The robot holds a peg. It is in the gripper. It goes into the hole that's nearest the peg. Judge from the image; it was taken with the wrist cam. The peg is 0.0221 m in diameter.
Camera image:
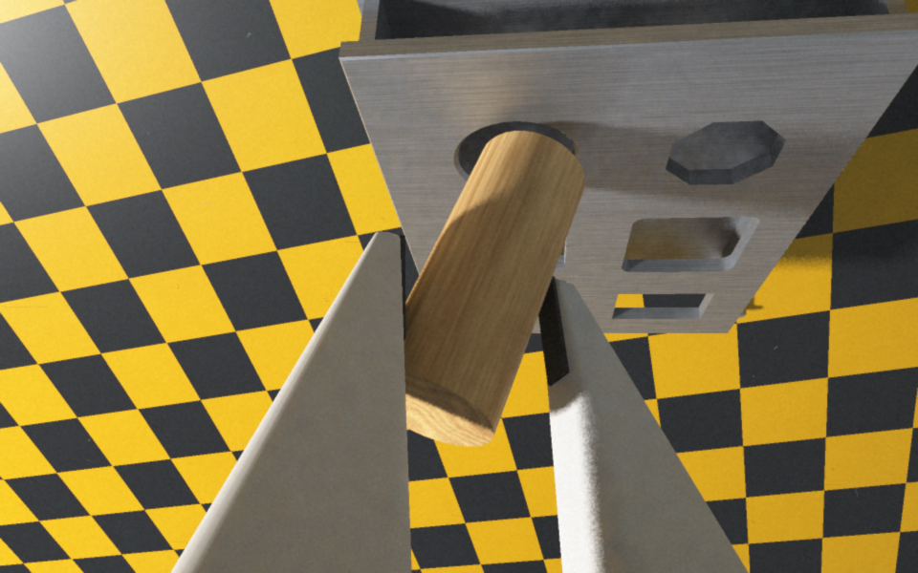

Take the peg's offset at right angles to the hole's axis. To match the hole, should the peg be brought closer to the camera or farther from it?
Farther
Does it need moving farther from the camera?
Yes.
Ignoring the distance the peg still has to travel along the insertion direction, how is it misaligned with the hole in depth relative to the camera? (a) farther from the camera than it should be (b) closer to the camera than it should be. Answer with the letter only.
b
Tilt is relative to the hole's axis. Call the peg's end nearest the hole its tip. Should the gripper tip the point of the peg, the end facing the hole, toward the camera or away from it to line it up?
Toward the camera
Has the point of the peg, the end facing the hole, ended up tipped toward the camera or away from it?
Away from it
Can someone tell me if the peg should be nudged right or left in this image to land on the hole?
It should be nudged left.
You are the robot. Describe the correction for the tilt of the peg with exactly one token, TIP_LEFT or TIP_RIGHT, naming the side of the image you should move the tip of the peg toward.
TIP_LEFT
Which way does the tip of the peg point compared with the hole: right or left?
Right
